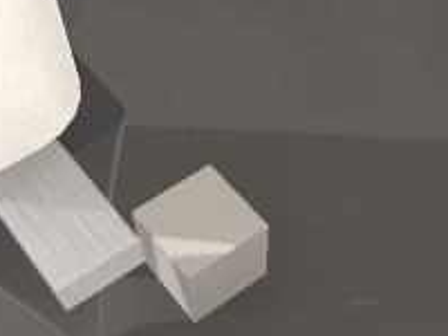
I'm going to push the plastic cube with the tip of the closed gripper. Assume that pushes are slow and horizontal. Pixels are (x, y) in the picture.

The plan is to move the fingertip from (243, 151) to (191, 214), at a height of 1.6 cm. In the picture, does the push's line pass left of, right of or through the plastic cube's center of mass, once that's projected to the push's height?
Left of it

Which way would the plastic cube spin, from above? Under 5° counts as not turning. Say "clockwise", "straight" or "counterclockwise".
counterclockwise
